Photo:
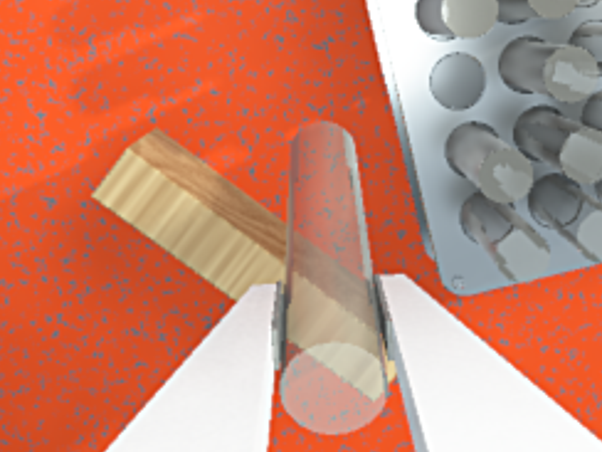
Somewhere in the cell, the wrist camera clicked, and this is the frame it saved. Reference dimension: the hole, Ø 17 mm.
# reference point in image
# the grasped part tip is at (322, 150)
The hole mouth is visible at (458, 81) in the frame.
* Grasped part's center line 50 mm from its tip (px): (327, 255)
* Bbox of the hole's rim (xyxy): [431, 54, 485, 108]
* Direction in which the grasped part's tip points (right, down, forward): [-0.04, -0.35, 0.94]
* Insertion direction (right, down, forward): [-0.04, -0.13, 0.99]
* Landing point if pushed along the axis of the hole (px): (319, 113)
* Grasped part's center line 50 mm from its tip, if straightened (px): (326, 192)

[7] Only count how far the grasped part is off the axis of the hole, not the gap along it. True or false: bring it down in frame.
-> False

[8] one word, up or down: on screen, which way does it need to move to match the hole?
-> up

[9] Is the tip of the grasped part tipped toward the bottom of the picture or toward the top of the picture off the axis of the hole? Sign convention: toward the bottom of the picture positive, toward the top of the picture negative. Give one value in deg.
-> -13.0
